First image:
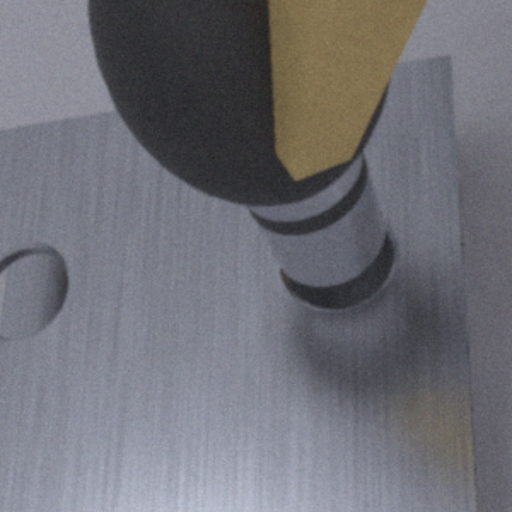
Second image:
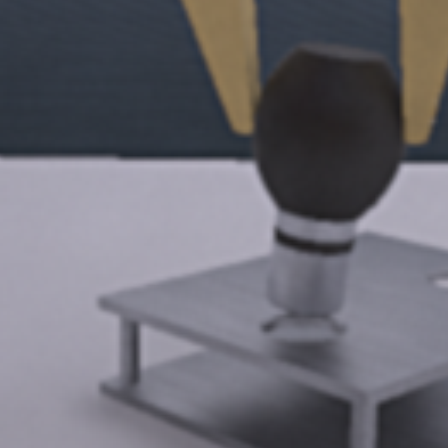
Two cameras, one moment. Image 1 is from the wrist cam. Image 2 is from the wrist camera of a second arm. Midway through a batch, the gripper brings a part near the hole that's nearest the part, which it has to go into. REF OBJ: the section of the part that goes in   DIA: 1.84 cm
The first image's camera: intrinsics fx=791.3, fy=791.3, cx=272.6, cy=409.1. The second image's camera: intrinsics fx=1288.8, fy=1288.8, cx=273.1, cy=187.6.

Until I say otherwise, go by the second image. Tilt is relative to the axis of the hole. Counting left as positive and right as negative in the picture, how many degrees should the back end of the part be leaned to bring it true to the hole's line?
7°
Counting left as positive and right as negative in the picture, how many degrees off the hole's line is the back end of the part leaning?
-7°
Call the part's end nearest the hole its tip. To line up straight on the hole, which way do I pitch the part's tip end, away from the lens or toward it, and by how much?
Toward the lens, 2°
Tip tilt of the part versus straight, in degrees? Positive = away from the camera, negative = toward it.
+2°
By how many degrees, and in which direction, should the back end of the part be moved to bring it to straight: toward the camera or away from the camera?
2°, away from the camera
